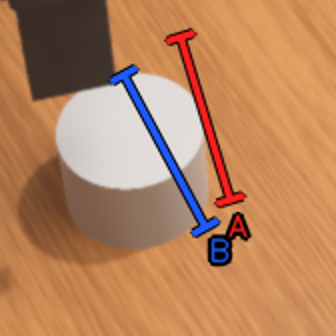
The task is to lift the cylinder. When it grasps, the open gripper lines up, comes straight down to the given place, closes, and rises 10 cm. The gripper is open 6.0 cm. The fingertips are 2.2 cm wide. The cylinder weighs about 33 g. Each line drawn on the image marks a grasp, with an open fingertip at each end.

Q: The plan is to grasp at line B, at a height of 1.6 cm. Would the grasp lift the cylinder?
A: Yes.
